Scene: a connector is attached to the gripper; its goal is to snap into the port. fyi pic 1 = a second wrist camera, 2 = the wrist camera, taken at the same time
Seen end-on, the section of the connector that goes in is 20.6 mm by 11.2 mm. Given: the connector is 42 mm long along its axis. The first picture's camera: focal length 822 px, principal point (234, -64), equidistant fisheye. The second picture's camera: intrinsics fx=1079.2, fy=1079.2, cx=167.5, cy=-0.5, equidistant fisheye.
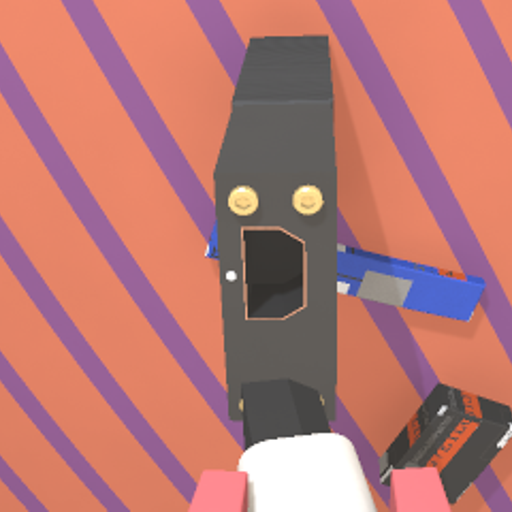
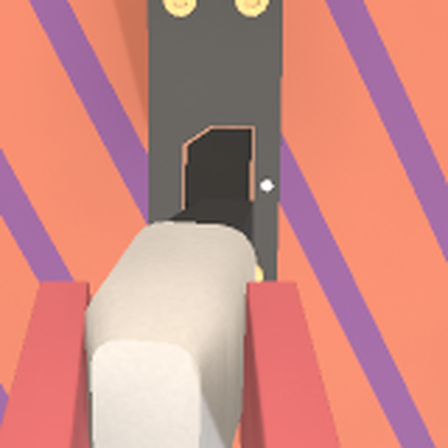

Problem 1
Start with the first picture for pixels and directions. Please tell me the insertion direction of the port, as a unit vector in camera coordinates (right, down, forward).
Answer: [0.09, -0.12, 0.99]
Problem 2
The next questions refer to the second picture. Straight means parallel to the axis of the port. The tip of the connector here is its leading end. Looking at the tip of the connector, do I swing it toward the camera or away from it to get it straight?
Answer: Toward
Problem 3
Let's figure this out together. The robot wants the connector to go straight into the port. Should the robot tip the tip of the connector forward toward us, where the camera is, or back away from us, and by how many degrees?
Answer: Forward toward us, 2 degrees.
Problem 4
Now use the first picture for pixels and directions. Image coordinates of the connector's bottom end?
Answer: (280, 429)
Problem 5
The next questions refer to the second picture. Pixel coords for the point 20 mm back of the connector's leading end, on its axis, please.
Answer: (184, 329)
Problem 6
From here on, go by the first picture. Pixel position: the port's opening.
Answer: (274, 275)
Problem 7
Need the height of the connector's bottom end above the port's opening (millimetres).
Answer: 45.0 mm
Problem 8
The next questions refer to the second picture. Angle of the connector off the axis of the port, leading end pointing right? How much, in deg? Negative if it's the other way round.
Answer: 11
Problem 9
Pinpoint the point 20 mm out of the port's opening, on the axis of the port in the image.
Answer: (223, 222)
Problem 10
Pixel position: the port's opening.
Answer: (218, 185)
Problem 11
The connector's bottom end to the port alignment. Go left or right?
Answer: Right
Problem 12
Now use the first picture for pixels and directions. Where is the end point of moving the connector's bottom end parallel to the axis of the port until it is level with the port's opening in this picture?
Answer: (289, 282)
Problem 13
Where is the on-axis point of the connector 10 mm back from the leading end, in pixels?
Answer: (291, 473)
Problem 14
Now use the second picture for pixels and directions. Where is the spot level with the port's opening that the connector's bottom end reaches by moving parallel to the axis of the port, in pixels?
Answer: (201, 176)
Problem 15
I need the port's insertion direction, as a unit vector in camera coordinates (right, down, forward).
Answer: [0.00, -0.13, 0.99]
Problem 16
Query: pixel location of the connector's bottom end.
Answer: (211, 270)
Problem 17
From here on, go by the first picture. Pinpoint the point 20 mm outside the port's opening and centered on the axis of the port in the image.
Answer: (269, 331)
